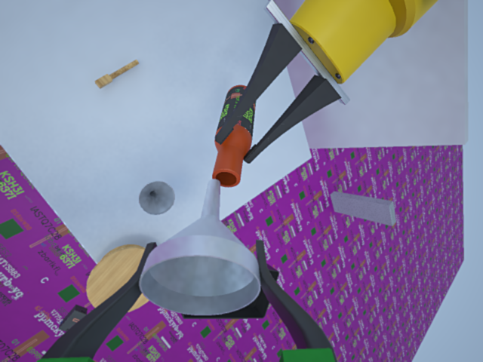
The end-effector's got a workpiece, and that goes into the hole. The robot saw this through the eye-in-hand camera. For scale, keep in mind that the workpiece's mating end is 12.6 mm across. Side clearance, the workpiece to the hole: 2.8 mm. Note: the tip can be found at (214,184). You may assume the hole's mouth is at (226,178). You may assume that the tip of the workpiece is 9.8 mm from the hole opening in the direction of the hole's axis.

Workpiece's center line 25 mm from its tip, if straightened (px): (208,210)

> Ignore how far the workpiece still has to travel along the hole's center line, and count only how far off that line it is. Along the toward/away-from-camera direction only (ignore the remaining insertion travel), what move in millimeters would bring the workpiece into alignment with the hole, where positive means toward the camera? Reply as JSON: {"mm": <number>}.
{"mm": -2.6}
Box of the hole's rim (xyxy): [215, 171, 236, 185]
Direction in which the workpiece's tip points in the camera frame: [-0.03, -0.60, 0.80]
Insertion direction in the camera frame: [0.10, -0.77, 0.63]
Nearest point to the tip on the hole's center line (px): (224,188)
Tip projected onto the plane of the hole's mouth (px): (216,174)

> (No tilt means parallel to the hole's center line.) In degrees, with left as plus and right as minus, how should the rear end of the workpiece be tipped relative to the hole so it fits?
+4°

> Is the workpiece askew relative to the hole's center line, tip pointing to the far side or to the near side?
Far side

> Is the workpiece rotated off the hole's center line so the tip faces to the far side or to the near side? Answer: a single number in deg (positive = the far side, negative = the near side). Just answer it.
15
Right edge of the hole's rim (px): (236,181)
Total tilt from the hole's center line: 16°
